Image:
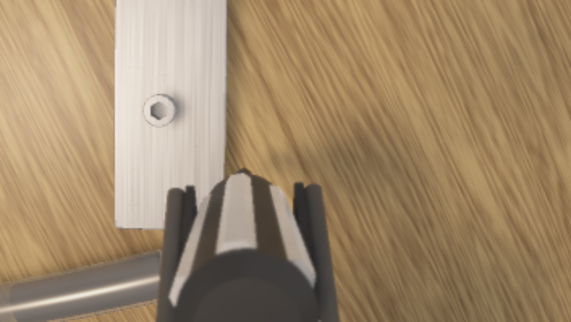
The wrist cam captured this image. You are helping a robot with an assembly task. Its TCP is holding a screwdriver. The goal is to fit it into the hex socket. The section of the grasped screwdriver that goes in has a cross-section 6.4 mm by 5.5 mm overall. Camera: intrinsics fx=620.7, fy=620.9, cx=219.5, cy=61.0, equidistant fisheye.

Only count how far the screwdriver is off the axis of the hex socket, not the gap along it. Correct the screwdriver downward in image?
No
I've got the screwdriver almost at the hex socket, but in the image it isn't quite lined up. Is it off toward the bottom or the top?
bottom
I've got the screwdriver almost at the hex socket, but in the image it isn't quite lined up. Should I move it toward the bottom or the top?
top
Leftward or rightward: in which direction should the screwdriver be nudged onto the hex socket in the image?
Leftward
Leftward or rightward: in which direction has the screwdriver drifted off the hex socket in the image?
Rightward
